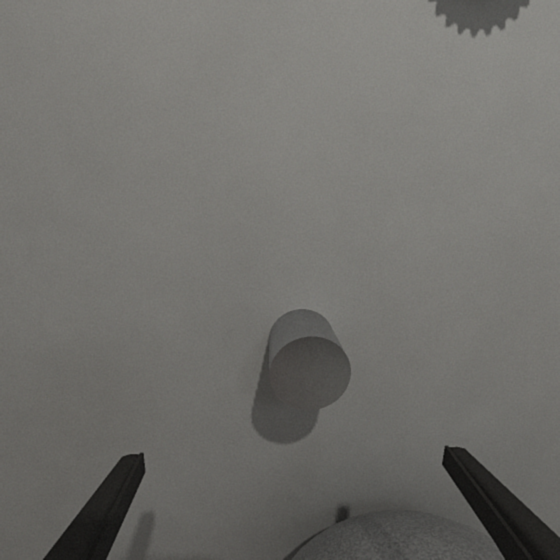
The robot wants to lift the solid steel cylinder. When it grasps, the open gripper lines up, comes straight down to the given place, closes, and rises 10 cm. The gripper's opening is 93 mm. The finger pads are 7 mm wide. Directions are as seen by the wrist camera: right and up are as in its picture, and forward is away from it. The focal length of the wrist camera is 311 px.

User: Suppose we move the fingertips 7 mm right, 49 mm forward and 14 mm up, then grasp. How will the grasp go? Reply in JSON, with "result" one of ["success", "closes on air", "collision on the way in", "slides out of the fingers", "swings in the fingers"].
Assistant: {"result": "success"}

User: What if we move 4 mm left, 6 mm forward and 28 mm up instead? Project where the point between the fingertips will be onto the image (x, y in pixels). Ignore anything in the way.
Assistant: (283, 364)

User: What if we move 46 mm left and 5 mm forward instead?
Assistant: (156, 449)

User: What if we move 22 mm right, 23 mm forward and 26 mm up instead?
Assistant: (352, 355)

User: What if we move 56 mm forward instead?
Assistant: (290, 392)
